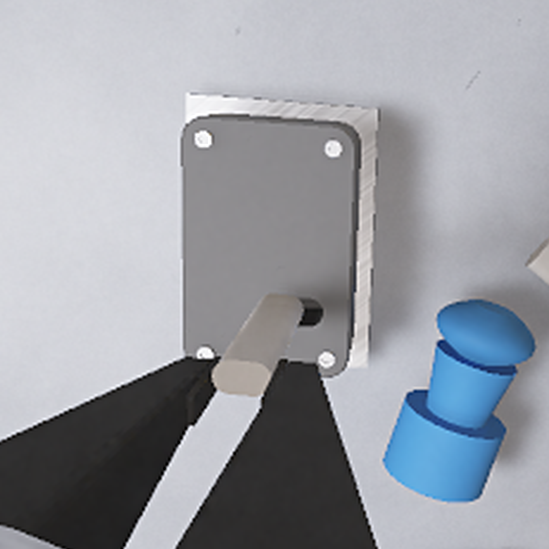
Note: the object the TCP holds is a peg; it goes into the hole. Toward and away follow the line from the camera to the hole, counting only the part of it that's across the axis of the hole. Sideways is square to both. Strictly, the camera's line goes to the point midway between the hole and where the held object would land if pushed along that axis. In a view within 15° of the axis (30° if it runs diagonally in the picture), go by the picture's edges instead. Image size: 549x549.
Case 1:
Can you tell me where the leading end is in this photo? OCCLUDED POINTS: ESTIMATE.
(281, 307)
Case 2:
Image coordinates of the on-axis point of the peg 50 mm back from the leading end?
(244, 373)
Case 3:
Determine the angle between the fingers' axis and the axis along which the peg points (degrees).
0 degrees
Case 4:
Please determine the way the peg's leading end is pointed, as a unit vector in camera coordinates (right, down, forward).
[-0.10, -0.25, 0.96]
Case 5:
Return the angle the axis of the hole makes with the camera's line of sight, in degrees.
16 degrees
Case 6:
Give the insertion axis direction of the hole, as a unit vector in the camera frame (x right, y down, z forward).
[-0.10, -0.25, 0.96]
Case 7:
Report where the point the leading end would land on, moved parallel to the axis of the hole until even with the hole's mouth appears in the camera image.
(281, 307)
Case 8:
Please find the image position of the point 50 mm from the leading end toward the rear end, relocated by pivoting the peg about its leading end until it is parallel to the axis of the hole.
(244, 373)
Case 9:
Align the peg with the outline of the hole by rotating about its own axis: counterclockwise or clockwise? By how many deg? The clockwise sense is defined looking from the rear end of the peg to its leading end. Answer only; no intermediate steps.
Counterclockwise, 4 degrees
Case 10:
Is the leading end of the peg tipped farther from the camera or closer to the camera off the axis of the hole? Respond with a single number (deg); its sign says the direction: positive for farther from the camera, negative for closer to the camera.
0
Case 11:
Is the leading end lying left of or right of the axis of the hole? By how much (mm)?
Left, 4.4 mm
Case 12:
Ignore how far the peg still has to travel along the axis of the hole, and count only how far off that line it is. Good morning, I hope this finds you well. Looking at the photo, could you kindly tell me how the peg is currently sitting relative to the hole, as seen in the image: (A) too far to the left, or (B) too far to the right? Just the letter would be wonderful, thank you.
A
